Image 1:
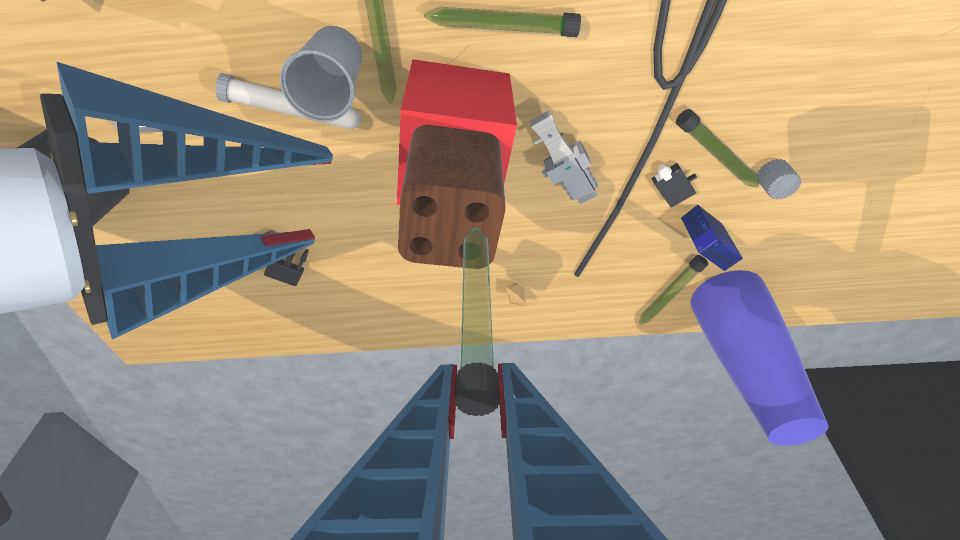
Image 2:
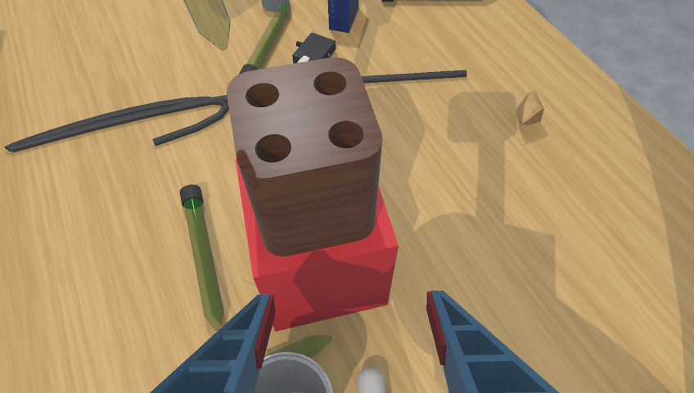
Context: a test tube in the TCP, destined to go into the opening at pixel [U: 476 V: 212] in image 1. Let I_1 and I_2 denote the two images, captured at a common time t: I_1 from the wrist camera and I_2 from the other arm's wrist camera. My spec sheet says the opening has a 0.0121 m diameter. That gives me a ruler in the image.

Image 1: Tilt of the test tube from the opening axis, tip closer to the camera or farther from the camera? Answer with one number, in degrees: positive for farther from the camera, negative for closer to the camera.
+7
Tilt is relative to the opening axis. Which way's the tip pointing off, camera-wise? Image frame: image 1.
Away from the camera.
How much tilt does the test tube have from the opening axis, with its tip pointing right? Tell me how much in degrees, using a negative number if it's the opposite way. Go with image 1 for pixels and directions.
0
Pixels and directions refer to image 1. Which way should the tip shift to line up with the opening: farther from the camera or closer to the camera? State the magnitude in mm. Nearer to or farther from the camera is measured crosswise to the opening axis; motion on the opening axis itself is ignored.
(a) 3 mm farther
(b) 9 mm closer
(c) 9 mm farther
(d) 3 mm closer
c
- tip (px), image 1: [475, 230]
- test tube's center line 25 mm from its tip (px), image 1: [476, 264]
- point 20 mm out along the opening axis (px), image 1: [477, 239]
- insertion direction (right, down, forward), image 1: [-0.01, -0.69, 0.72]
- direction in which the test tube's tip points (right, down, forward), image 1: [-0.01, -0.60, 0.80]
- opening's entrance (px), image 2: [262, 94]
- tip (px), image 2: [223, 47]
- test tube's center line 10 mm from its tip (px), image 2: [212, 22]
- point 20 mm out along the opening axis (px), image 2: [253, 50]
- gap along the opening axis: 25 mm
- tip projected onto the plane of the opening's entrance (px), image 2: [238, 103]
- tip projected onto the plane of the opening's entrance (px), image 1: [475, 197]
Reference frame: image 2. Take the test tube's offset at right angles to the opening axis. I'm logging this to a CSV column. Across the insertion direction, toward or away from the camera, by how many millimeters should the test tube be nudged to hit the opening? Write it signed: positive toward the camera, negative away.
-2
